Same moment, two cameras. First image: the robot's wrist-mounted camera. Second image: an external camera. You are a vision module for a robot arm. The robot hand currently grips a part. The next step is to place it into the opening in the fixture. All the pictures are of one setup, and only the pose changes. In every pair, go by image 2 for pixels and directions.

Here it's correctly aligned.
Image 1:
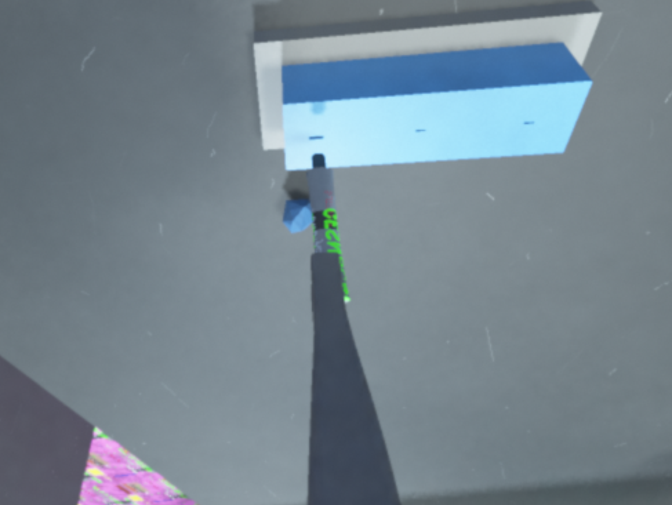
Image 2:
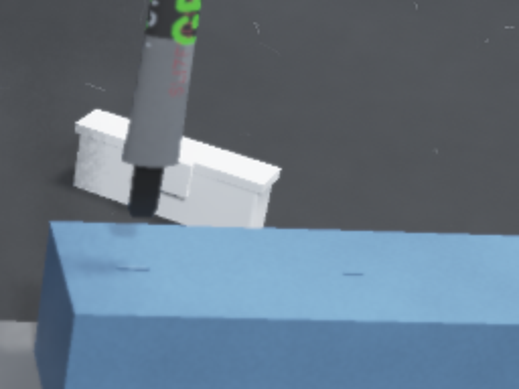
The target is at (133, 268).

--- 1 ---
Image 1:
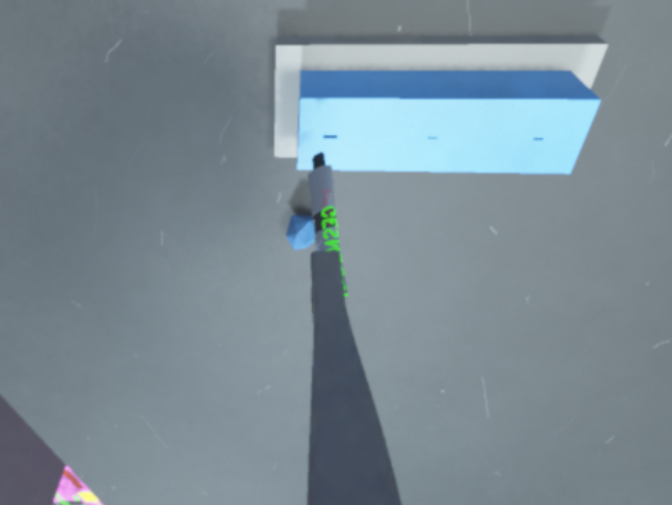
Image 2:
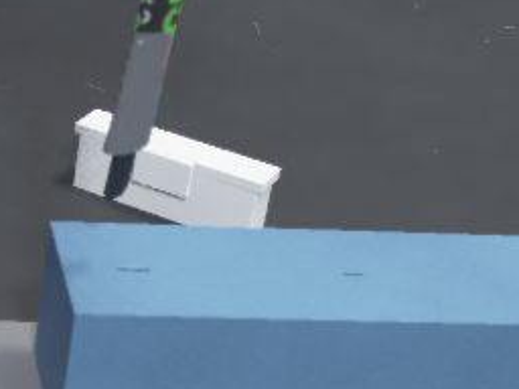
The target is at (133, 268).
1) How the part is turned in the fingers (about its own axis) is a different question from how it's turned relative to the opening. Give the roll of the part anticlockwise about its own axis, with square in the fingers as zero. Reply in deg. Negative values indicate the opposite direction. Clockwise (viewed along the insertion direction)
+28
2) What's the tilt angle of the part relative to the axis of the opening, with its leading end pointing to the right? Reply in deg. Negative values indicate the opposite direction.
-4
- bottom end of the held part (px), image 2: (113, 197)

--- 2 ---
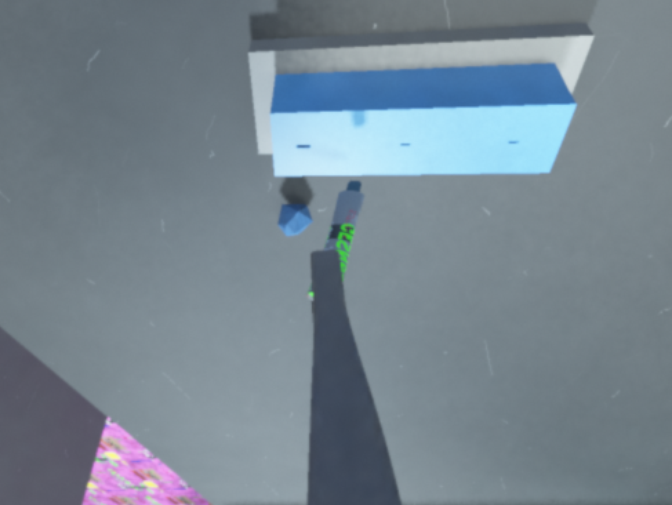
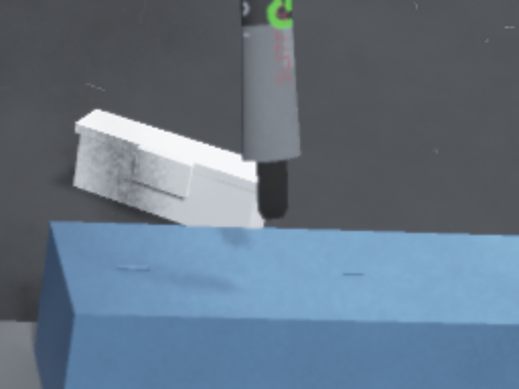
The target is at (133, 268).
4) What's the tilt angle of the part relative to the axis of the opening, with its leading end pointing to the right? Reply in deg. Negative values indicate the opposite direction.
+12
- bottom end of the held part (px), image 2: (273, 218)
